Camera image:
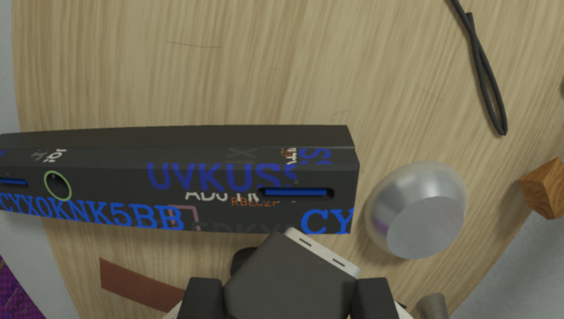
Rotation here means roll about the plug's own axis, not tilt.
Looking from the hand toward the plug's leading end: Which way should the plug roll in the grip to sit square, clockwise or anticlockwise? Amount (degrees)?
15° anticlockwise
